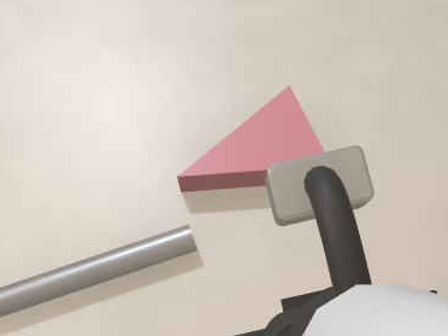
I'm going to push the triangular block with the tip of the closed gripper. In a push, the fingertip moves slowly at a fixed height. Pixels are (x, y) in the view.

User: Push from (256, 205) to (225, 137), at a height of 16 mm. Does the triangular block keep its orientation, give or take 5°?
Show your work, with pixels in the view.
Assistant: In the view, it goes mostly up.
The center of mass is at (266, 149).
The push's line passes left of the center of mass.
Pushing up, left of the center of mass, turns it clockwise.
Answer: No
